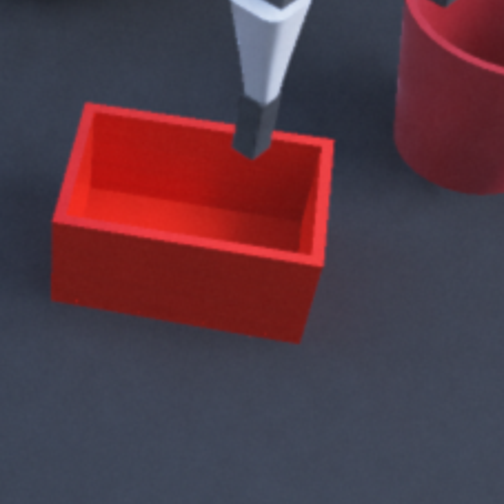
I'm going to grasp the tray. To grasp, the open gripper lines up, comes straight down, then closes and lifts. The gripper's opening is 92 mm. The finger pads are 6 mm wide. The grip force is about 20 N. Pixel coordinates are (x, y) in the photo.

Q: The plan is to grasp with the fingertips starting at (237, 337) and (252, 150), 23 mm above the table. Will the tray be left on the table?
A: No.
